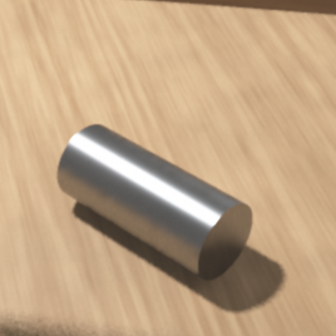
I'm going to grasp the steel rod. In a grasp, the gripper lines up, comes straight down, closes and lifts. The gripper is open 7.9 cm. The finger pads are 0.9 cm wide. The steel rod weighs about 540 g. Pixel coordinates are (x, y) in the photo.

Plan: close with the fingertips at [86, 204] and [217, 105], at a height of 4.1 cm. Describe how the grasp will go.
The fingers miss it, and close on air.
